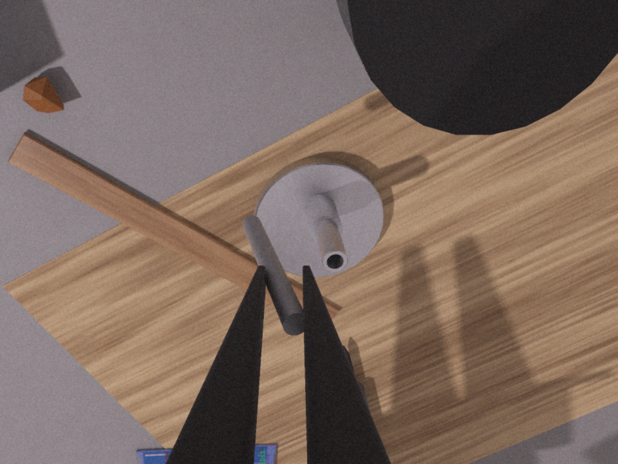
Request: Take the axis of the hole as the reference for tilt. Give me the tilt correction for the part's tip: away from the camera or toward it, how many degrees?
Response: Toward the camera, 6°
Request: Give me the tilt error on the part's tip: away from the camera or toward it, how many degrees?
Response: Away from the camera, 6°
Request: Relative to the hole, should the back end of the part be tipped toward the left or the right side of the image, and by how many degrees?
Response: Toward the left side, 9 degrees
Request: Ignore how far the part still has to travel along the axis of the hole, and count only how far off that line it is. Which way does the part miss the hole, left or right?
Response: left
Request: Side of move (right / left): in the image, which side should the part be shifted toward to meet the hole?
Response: Right
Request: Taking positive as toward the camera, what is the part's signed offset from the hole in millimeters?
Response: +30.8 mm
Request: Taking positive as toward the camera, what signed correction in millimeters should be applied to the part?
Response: -30.8 mm
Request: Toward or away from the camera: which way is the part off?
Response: Toward the camera
